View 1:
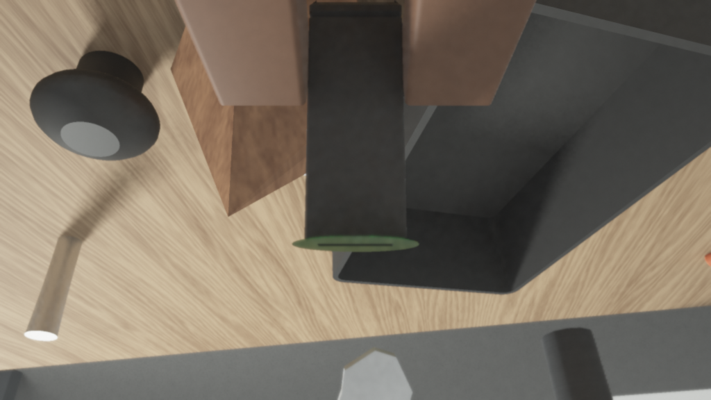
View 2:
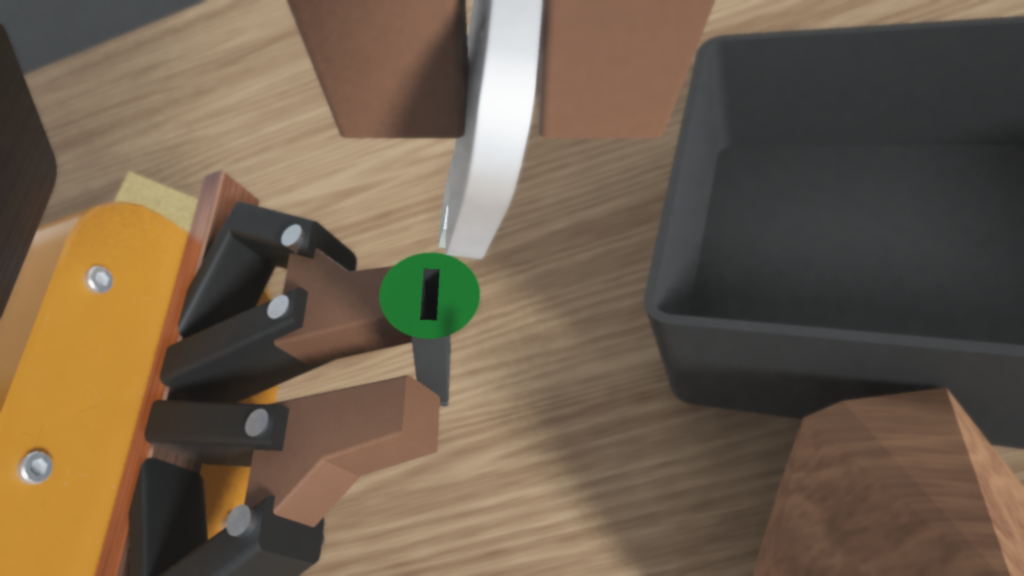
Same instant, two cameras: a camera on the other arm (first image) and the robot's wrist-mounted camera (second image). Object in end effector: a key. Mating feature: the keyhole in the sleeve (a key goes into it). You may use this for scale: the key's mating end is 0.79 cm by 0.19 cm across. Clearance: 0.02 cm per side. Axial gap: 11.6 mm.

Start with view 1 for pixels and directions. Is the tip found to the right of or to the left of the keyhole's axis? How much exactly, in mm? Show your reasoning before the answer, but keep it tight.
Tip at (384, 352), keyhole at (355, 244)
Gap along the axis ≈ 11.6 mm
Pushed straight in, it lands at (383, 247)
Its miss has a component of 28.1 px to the right
Scale that way ≈ 8.89 px/mm
Offset = 28.1 / 8.89 = 3.2 mm
Final answer: 3.2 mm right
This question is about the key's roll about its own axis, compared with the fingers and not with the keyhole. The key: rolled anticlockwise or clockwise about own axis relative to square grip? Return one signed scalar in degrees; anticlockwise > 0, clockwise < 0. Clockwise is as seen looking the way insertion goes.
-5
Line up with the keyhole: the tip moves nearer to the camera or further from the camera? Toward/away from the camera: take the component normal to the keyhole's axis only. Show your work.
View 1: tip at (384, 352), keyhole at (355, 244)
View 2: tip at (447, 226), keyhole at (430, 294)
Let g be the gap along the axis, d the offset away from view 1's camera, and s the offset to the right in view 1
s ≈ 3.2 mm
In view 1 it looks 11.8 mm out along the axis: 0.99 g + 0.12 d = 11.8
In view 2 it looks 2.8 mm across the axis (right is positive): 1.0 d + 0.08 s = 2.8
Solving: g = 11.6 mm, d = 2.5 mm
Final answer: nearer
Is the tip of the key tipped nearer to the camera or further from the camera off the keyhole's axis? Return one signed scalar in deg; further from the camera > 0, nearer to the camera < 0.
-6
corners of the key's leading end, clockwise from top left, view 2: (440, 217), (456, 219), (454, 236), (439, 234)
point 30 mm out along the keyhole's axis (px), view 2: (420, 147)
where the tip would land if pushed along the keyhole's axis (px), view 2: (448, 274)
